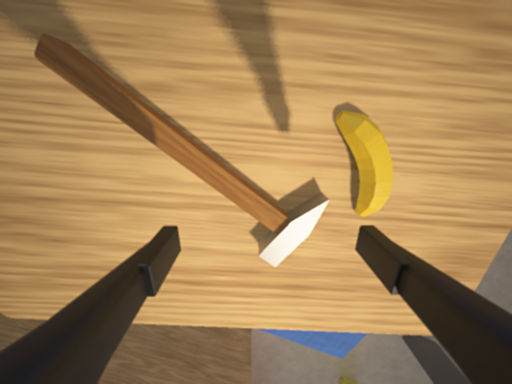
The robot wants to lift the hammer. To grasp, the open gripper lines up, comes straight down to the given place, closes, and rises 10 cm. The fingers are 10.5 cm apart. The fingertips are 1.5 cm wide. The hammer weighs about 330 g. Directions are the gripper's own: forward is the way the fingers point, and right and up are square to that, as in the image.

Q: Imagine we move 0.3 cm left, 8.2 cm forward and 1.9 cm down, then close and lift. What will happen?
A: A finger hits the hammer on the way in.

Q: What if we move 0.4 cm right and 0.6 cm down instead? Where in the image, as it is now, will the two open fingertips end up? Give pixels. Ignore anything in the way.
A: (187, 246) and (360, 245)

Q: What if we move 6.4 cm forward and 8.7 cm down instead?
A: (211, 275) and (311, 275)
